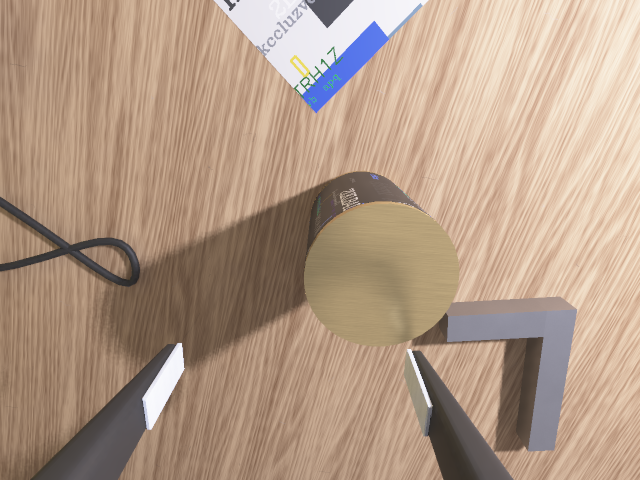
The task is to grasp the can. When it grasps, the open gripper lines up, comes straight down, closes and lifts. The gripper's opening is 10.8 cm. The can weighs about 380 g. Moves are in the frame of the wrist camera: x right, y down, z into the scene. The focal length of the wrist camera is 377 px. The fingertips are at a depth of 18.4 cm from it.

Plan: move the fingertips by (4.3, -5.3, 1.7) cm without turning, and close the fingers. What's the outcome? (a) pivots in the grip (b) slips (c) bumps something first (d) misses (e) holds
e

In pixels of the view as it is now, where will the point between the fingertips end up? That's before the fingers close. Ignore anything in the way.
(376, 248)

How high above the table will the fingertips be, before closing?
8.6 cm
